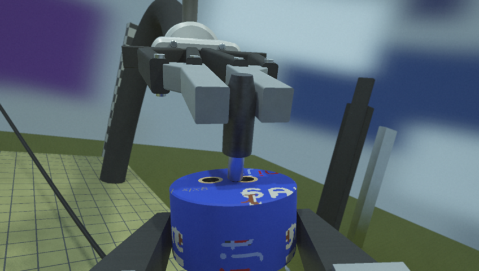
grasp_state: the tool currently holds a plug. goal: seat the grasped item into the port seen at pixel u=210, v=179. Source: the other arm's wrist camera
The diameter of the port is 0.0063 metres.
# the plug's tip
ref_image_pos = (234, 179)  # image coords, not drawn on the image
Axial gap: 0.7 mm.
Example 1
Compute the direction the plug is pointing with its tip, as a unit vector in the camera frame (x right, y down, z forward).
[-0.07, 0.93, 0.37]
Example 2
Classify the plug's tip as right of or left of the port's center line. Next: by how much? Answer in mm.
right, 8.8 mm
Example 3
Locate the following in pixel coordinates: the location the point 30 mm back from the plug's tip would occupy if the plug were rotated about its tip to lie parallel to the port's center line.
(233, 94)
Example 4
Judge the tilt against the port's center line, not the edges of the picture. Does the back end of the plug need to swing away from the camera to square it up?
Yes
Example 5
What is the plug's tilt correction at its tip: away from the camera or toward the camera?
The tip needs 16.0° toward the camera.
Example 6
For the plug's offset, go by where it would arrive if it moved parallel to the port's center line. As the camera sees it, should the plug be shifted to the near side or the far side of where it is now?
the far side
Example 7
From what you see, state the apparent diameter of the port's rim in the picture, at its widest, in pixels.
17 px
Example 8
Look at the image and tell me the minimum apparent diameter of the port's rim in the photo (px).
5 px
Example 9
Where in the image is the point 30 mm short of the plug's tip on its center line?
(240, 96)
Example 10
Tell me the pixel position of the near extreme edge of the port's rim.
(210, 182)
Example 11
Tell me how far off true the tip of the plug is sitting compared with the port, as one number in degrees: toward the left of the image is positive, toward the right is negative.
3.6°
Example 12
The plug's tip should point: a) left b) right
b
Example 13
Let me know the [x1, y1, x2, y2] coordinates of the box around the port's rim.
[201, 177, 219, 182]
